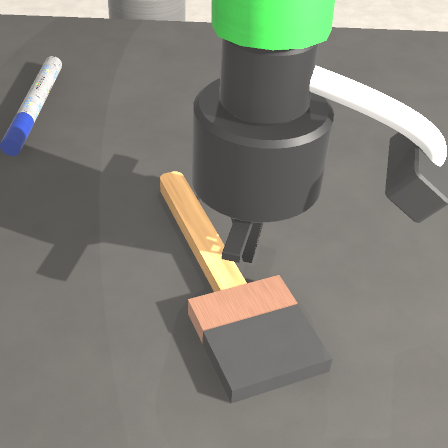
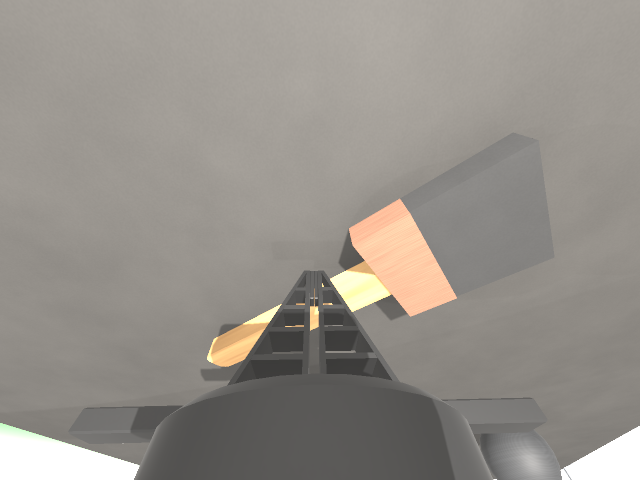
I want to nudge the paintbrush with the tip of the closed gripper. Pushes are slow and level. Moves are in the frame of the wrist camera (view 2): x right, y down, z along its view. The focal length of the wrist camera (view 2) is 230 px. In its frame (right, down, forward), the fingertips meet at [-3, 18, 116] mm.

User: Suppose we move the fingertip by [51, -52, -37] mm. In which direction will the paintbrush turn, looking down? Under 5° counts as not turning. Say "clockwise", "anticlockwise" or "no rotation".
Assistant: clockwise

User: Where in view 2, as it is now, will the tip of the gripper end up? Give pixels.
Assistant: [458, 140]

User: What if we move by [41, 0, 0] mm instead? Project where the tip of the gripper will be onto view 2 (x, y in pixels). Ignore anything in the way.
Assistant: [395, 274]

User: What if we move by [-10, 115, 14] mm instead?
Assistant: [297, 474]

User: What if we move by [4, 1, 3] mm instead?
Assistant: [322, 275]

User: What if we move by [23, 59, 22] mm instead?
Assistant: [352, 367]
